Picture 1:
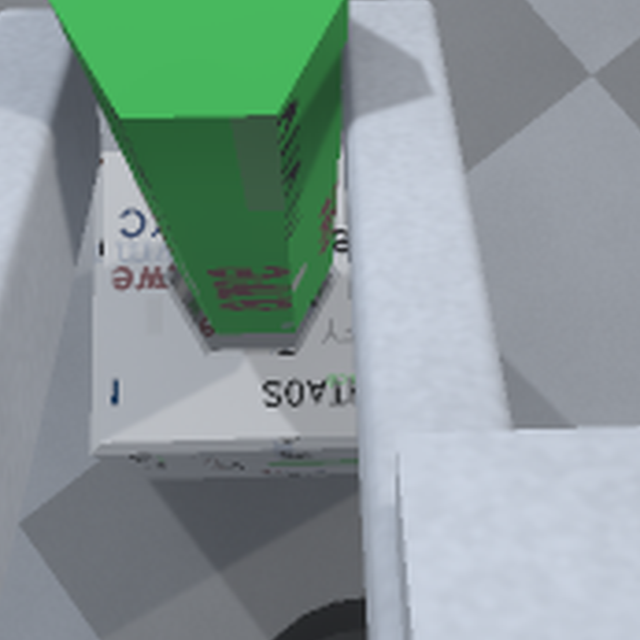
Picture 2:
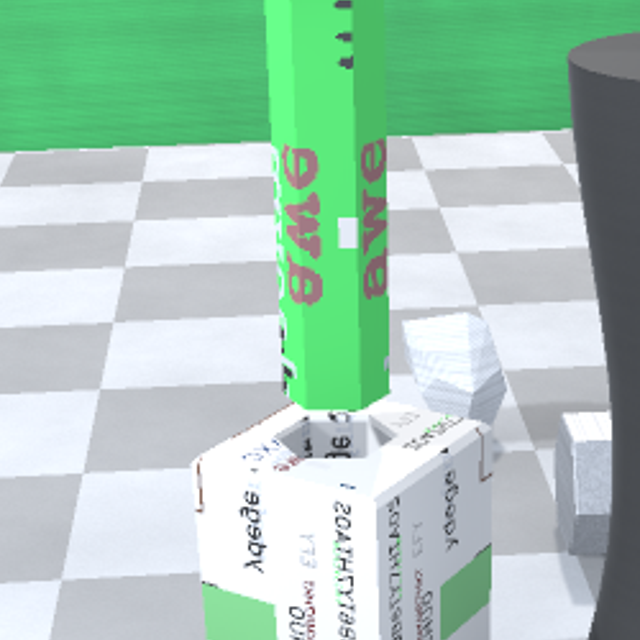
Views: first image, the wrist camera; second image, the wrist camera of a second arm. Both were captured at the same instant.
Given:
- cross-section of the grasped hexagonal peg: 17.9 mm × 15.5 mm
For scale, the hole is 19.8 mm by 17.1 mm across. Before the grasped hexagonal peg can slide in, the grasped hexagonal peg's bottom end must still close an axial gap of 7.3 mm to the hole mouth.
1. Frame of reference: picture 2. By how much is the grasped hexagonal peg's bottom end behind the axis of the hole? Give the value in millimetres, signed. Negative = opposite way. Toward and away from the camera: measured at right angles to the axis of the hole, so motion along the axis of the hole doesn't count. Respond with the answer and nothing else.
0.7
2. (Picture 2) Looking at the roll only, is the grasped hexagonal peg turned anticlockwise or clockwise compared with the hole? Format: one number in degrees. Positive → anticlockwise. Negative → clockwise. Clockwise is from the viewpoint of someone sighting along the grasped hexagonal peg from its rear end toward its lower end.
0.0
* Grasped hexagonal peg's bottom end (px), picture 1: [254, 266]
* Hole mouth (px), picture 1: [250, 277]
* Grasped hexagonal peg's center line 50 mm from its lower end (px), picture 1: [233, 161]
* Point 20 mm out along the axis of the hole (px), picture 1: [241, 244]
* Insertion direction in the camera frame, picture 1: [0.00, 0.29, 0.96]
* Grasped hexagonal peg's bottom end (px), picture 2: [336, 393]
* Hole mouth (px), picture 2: [335, 435]
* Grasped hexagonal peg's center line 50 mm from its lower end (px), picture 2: [327, 87]
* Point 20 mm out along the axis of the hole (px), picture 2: [330, 323]
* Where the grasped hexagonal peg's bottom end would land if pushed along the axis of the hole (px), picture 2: [338, 434]
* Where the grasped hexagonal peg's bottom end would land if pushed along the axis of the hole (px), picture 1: [257, 277]
